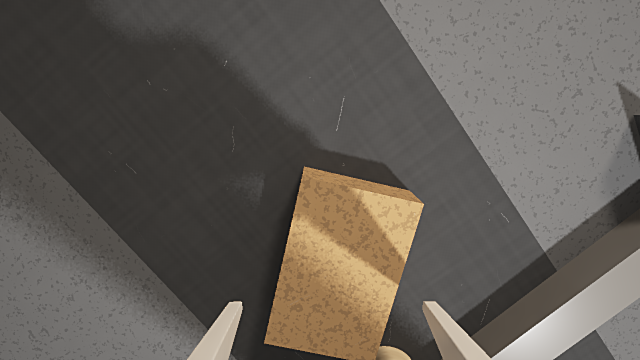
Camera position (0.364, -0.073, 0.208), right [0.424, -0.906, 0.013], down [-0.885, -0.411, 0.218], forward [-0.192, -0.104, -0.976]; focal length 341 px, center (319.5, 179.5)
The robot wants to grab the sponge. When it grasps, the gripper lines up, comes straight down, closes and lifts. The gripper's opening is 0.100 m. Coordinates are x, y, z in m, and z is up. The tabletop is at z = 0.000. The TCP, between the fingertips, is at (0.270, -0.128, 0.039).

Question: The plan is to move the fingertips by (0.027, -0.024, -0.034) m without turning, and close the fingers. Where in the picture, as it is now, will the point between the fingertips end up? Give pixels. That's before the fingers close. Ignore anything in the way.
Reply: (382, 254)

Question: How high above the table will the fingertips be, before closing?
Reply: 0.005 m

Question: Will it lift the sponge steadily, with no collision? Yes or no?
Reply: No

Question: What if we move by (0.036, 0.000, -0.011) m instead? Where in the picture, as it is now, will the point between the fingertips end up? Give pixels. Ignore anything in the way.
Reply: (359, 242)

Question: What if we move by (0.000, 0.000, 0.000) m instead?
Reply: (332, 306)

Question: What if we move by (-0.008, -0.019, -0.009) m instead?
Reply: (355, 319)
